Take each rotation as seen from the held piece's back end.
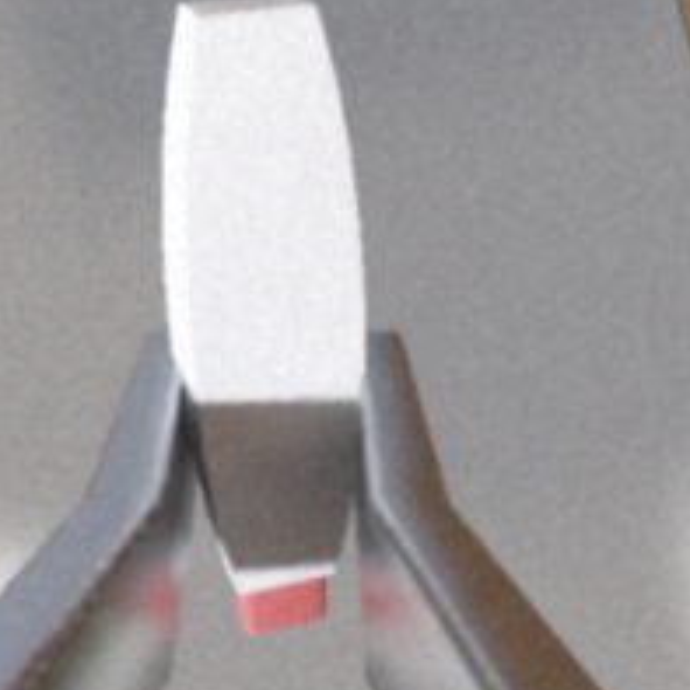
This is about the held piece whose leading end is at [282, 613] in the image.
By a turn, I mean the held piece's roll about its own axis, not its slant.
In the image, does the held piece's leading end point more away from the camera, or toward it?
Away
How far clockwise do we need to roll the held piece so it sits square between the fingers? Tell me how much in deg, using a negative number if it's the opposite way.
17
